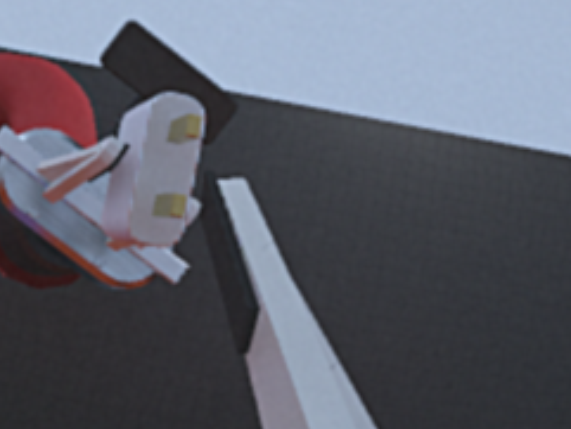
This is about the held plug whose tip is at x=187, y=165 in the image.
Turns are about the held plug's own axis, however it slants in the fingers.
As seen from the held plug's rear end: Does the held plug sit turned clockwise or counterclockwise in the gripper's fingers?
clockwise
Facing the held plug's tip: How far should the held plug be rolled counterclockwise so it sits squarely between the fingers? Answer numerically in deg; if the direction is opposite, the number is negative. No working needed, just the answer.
-25
